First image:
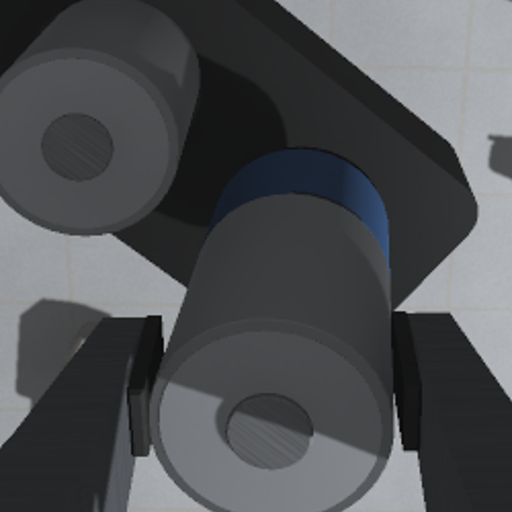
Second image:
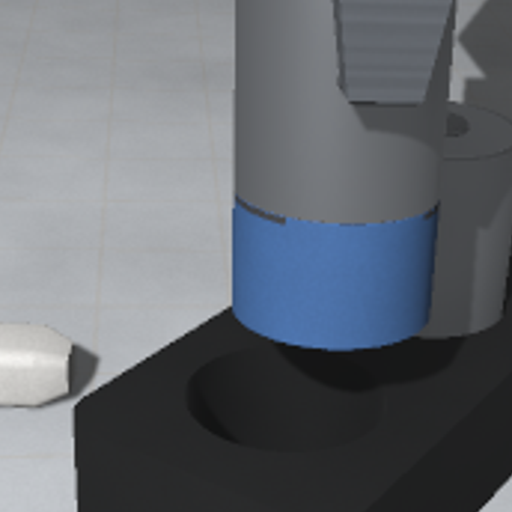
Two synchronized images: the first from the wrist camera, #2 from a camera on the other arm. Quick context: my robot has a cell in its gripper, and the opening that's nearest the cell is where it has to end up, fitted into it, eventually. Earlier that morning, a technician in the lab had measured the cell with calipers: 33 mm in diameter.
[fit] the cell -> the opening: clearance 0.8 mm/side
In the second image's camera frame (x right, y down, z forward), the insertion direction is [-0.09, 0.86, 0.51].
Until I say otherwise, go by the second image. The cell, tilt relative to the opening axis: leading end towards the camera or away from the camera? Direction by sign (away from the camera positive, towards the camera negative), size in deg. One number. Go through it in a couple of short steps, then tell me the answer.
If it were straight, the cell would be seen about 62° from end-on
It's seen about 67° from end-on
Its tail end leans 67 - 62 = 5° away from the camera, so its leading end points towards the camera
Final answer: -5
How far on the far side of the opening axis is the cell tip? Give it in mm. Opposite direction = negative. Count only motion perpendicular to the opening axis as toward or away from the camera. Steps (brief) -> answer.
The second image: leading end at [331, 309], opening at [286, 395]
The first image: leading end at [300, 229], opening at [301, 224]
Let g be the gap along the axis, d the offset away from the second image's camera, and s the offset to the right in the second image
s ≈ 6.7 mm
In the second image it looks 14.7 mm out along the axis: 0.85 g + 0.52 d - 0.01 s = 14.7
In the first image it looks -0.1 mm across the axis (right is positive): -0.99 d + 0.17 s = -0.1
Solving: g = 16.6 mm, d = 1.3 mm
Final answer: 1.3
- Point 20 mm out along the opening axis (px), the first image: [302, 270]
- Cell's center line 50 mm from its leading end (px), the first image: [277, 381]
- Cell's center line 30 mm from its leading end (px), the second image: [340, 132]
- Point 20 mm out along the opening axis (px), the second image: [291, 291]
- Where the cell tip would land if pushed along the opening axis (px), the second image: [325, 394]
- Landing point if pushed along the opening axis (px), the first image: [300, 194]
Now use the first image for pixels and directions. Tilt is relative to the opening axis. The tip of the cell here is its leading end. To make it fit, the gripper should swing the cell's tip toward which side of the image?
Left
